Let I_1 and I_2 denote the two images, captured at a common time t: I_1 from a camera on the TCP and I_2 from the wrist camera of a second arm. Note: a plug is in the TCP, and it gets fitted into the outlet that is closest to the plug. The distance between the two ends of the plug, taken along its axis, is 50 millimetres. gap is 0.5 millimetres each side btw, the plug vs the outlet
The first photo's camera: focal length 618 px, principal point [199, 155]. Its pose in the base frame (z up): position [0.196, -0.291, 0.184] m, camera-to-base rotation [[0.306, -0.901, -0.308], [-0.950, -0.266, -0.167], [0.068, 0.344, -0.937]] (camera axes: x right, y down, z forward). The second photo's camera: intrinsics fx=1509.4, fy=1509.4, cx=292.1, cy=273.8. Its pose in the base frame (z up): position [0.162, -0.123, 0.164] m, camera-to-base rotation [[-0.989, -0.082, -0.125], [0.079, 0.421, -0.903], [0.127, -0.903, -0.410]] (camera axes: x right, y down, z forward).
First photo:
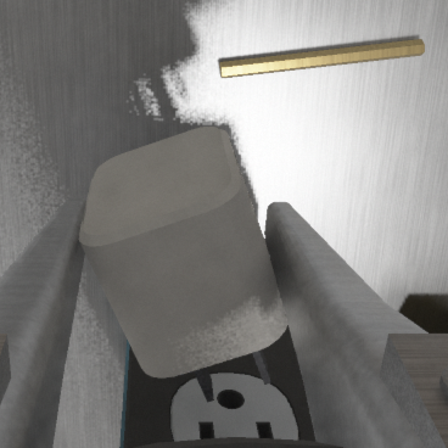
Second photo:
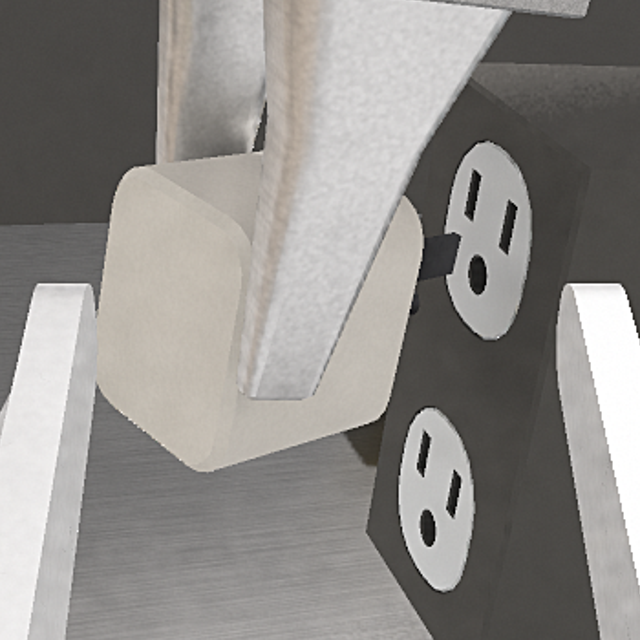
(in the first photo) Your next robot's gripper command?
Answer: Tilt the plug's back end 22° right and 7° away from the camera, pivoting on its tip. Shift the plug 0.001 m right and 0.004 m toward the camera. Then push it straight in.
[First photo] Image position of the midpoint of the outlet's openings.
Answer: [233, 417]
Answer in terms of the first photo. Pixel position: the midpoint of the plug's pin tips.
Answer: [235, 366]
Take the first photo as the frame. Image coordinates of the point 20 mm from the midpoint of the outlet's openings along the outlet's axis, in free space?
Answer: [241, 342]
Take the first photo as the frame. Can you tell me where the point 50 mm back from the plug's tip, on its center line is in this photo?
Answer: [157, 175]
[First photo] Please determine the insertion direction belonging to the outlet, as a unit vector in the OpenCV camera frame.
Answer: [-0.06, 0.94, 0.34]
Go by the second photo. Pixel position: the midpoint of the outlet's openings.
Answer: [484, 240]
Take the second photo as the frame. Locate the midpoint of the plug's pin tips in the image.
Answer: [418, 266]
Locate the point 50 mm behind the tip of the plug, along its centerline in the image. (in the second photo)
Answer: [163, 320]
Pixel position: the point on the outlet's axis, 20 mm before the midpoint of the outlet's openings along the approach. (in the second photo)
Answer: [366, 243]
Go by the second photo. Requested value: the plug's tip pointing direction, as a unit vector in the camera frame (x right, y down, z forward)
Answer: [0.74, -0.15, 0.66]
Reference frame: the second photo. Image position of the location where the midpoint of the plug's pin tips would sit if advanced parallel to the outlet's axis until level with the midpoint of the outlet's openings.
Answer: [479, 264]
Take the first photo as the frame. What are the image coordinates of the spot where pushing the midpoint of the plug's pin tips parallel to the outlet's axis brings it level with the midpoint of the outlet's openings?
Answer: [231, 404]
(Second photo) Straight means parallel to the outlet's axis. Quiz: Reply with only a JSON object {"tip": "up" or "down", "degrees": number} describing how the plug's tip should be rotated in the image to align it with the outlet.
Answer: {"tip": "down", "degrees": 7}
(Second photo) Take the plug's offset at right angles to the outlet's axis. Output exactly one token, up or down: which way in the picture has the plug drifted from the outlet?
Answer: down
